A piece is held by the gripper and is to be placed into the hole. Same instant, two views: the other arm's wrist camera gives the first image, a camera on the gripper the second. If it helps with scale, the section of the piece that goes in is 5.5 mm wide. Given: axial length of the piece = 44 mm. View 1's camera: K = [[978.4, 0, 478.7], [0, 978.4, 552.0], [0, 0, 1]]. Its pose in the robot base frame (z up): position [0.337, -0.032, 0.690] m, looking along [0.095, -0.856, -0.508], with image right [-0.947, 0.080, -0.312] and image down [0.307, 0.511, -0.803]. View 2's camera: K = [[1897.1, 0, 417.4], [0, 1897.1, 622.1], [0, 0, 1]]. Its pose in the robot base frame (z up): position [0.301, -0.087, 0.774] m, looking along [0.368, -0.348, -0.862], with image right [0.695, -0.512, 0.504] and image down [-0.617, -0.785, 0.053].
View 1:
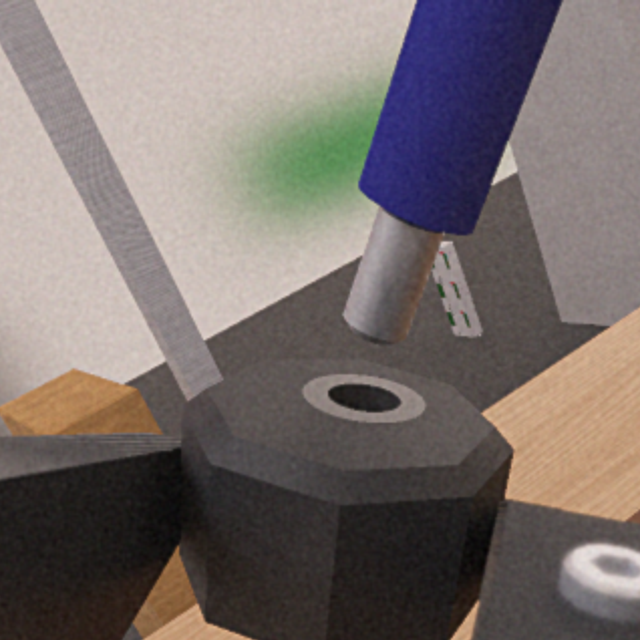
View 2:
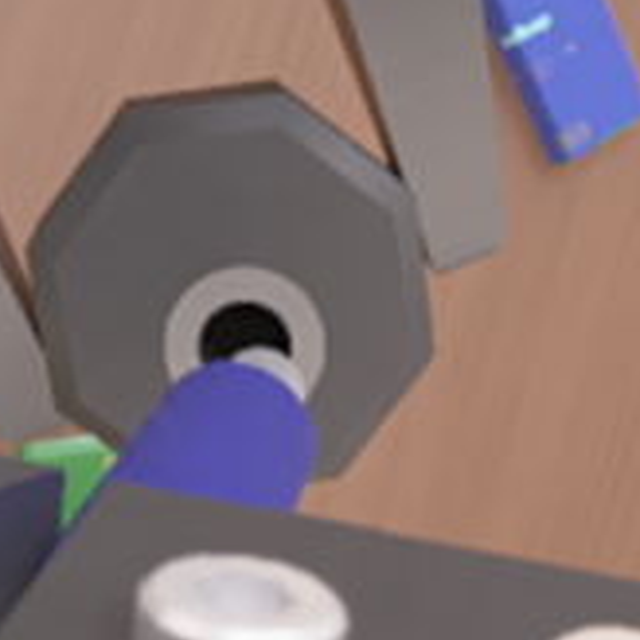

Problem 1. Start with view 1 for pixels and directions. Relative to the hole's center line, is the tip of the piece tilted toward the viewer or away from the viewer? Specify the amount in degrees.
3.0 degrees away
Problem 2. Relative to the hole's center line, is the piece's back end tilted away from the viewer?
No
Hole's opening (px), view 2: (245, 347)
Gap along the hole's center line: 5.0 mm
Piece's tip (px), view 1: (372, 333)
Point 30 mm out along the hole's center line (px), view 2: (267, 466)
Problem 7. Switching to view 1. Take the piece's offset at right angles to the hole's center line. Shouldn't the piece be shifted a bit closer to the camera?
Yes
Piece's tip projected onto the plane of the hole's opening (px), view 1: (365, 389)
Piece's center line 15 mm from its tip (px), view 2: (220, 464)
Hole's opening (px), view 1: (364, 398)
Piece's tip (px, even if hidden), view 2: (263, 388)
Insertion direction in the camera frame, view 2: [-0.12, -0.33, 0.93]
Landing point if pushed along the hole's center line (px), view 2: (260, 372)
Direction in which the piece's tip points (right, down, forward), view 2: [0.09, -0.39, 0.92]
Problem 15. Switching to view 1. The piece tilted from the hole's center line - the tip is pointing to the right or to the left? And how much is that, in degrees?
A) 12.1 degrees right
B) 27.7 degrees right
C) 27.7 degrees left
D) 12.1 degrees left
D
